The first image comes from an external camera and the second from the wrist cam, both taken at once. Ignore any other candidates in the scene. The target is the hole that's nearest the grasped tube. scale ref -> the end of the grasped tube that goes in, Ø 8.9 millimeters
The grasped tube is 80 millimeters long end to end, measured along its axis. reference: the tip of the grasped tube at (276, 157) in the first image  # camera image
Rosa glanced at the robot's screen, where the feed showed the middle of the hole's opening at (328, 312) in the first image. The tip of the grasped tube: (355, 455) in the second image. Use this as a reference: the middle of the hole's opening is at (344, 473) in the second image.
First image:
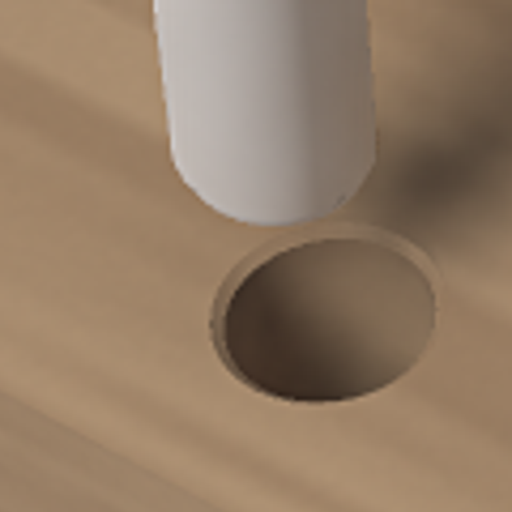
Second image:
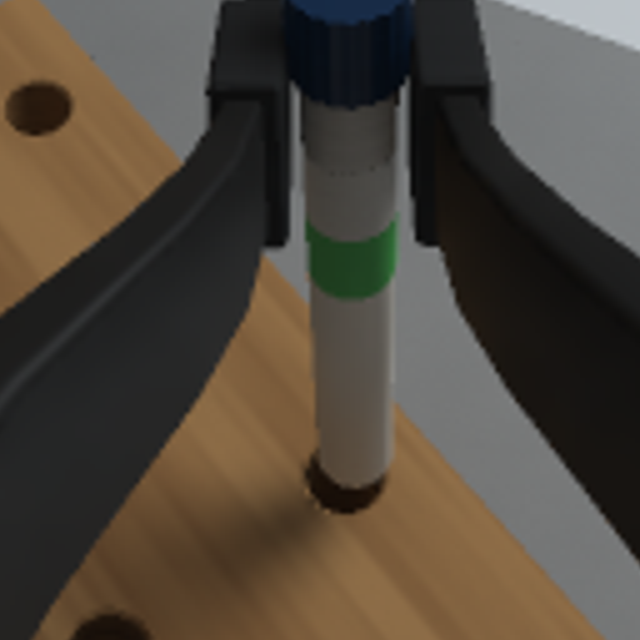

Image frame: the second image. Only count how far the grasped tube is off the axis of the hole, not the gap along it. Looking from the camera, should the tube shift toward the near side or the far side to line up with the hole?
Far side
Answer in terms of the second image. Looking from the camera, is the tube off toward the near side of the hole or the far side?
Near side
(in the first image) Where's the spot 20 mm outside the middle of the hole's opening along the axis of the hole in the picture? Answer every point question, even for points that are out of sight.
(240, 11)
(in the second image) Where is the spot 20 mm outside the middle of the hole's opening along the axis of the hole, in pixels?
(363, 394)
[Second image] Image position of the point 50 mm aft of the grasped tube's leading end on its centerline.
(350, 198)
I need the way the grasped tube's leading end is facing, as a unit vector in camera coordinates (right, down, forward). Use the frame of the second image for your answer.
[0.01, 0.72, 0.69]
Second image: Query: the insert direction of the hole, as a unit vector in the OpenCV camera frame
[-0.11, 0.70, 0.71]
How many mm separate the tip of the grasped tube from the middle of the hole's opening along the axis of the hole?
8.7 mm
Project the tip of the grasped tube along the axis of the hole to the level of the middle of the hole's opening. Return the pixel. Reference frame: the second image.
(347, 488)
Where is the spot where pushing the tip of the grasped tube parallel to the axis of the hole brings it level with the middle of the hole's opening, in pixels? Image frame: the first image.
(313, 283)
